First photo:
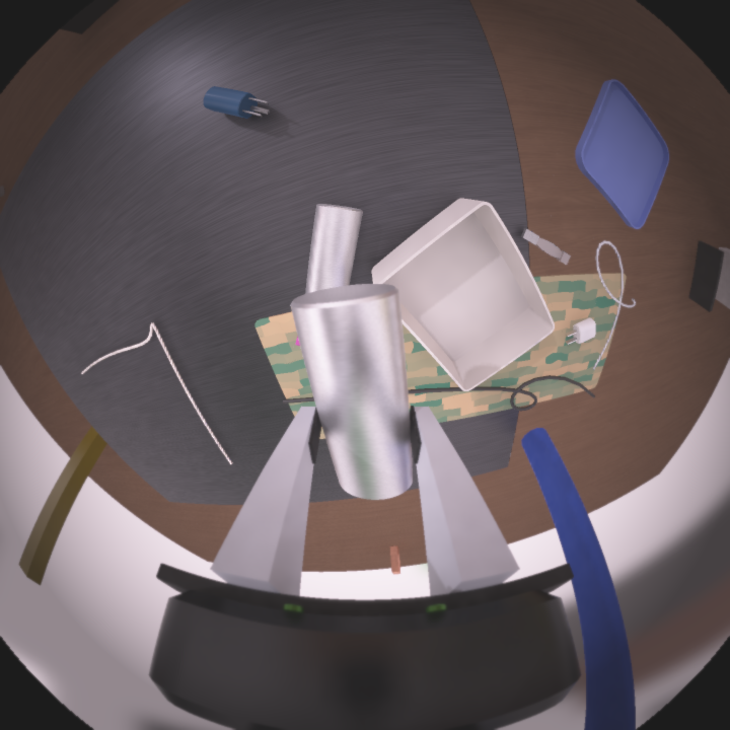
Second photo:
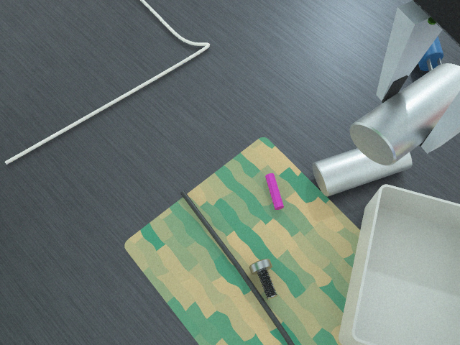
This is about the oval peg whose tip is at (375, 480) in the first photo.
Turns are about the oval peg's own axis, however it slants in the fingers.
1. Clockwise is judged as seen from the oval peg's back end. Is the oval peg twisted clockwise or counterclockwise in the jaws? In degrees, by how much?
clockwise, 11 degrees

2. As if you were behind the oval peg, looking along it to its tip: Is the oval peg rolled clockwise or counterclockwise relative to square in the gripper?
clockwise

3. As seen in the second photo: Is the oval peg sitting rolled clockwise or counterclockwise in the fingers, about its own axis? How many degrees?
counterclockwise, 11 degrees

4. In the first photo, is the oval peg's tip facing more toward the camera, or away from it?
away
